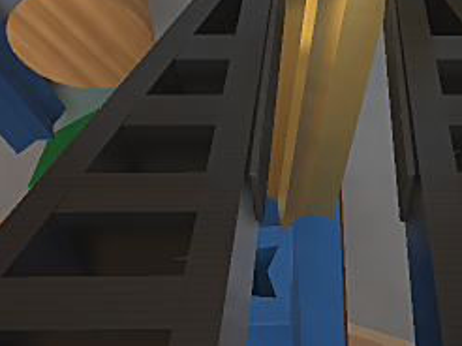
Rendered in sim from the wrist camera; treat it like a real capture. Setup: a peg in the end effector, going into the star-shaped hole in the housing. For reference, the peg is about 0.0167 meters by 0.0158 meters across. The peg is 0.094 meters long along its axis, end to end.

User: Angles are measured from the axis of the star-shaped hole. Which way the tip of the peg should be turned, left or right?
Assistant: It should be turned to the right.

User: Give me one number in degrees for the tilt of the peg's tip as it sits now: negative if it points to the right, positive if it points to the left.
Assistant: +7°

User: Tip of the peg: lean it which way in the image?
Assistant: Right

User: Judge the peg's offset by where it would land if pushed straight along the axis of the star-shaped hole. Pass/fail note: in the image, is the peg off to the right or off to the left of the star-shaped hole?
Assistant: Off to the right
